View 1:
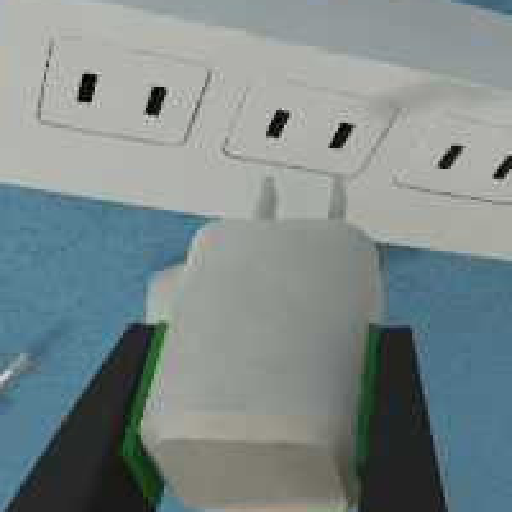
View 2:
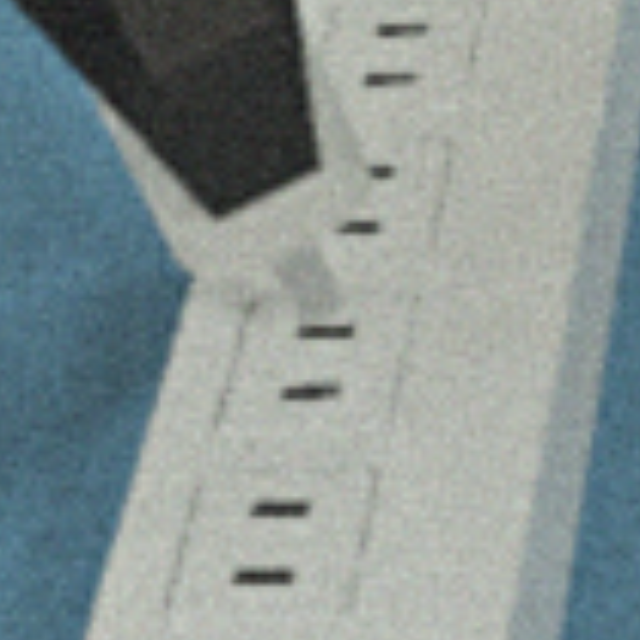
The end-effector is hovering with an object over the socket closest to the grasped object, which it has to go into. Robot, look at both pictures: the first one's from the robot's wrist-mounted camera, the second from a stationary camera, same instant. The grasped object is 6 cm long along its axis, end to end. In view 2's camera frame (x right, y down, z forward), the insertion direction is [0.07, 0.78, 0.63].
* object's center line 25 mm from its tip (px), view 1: [285, 291]
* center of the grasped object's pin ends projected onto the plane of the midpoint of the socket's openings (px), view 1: [302, 132]
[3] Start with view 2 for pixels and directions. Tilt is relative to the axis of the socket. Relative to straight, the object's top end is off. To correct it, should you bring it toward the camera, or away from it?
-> away
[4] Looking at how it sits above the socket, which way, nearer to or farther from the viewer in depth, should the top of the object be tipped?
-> Away from the viewer
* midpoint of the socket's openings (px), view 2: [318, 361]
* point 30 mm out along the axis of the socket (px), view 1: [320, 265]
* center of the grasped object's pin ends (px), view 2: [306, 284]
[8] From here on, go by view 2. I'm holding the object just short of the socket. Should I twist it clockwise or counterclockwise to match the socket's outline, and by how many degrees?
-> Clockwise, 27 degrees.
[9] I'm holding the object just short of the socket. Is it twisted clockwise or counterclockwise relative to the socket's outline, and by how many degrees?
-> Counterclockwise, 27 degrees.
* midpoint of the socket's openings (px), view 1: [309, 130]
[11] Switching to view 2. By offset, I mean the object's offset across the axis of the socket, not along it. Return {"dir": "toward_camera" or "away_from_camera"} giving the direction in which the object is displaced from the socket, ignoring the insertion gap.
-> {"dir": "toward_camera"}
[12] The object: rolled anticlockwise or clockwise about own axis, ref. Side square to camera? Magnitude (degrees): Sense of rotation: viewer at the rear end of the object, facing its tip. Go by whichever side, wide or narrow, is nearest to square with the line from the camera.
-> anticlockwise, 2°
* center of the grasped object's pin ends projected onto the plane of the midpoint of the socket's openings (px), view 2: [324, 366]
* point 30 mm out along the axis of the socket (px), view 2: [276, 170]
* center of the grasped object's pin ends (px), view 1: [306, 187]
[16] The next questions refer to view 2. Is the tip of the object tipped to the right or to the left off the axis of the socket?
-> right
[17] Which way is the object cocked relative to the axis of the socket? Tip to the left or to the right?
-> right
